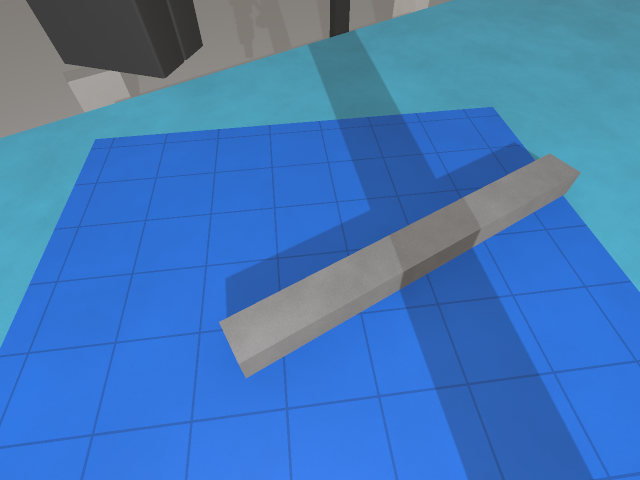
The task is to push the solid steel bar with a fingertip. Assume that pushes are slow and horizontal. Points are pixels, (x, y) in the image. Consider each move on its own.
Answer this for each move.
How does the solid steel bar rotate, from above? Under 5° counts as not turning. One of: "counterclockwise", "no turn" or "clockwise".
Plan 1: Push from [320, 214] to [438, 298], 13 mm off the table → counterclockwise
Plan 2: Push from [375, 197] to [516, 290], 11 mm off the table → clockwise
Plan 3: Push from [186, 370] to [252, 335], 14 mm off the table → no turn
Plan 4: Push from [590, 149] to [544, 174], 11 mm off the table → no turn
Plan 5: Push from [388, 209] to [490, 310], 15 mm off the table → counterclockwise
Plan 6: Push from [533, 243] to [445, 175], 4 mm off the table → counterclockwise
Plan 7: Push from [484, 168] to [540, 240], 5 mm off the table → clockwise
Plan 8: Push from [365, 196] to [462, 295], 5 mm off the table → counterclockwise
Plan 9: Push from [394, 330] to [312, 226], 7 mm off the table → clockwise
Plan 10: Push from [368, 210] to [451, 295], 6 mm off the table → counterclockwise
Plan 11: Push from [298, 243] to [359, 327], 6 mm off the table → counterclockwise
